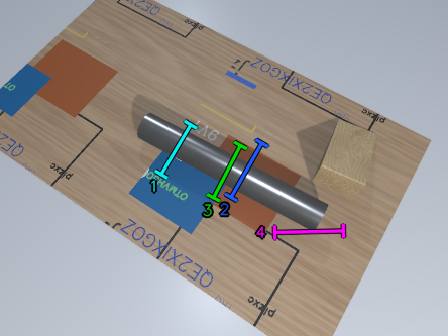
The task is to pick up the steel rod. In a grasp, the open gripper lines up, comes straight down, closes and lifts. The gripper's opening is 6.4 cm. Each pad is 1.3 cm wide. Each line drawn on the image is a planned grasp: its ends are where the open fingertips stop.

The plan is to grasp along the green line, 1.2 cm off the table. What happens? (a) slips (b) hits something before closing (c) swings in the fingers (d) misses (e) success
e
